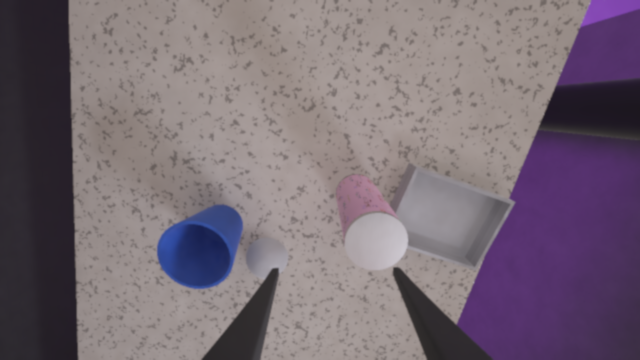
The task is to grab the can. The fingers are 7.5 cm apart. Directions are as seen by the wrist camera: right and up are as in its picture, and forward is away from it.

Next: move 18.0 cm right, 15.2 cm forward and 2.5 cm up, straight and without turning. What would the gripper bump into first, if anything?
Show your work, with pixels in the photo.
Path of the gripper's tip: (335, 270) to (476, 208)
Height above the table: 18.3 cm to 2.9 cm
After 7.6 cm, a finger hits the can at (353, 239).
Answer: The can

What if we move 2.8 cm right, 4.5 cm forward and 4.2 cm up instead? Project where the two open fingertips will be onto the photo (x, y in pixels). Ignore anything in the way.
(321, 202) and (412, 201)

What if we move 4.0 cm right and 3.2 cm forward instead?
(336, 257) and (432, 256)

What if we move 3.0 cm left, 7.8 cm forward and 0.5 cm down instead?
(260, 248) and (339, 248)

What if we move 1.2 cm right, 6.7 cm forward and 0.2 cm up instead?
(303, 244) and (385, 243)
